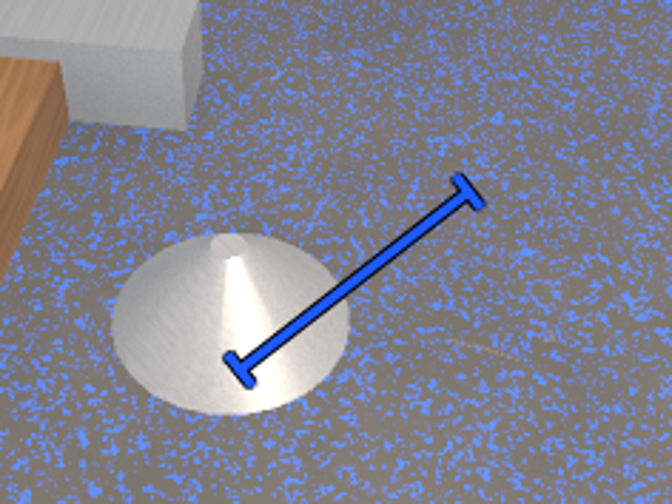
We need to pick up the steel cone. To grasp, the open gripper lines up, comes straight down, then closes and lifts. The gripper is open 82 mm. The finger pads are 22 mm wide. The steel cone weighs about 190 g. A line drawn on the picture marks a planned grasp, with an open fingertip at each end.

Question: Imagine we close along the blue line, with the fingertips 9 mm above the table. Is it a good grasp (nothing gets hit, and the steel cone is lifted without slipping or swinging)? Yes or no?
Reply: No
